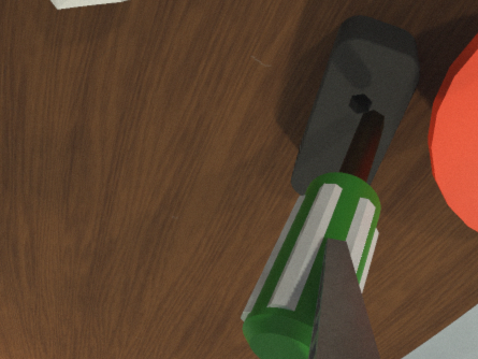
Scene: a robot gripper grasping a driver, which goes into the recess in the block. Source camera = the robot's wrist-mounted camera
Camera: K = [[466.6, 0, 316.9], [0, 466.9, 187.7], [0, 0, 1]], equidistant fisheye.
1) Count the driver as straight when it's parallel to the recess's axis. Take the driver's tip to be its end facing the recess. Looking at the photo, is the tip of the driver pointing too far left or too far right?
It's pointing too far right.

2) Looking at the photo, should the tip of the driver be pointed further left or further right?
It should be pointed further left.

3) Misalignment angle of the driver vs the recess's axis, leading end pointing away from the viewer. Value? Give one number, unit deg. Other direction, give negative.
0

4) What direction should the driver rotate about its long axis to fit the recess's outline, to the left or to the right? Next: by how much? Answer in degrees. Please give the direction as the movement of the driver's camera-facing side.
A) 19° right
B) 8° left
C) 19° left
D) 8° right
A
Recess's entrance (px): (360, 104)
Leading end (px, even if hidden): (373, 119)
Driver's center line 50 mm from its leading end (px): (343, 201)
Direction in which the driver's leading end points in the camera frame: [0.28, -0.62, 0.73]
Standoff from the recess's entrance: 13 mm
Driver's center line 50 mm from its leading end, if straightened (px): (368, 205)
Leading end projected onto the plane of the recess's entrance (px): (374, 103)
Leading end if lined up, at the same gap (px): (358, 120)
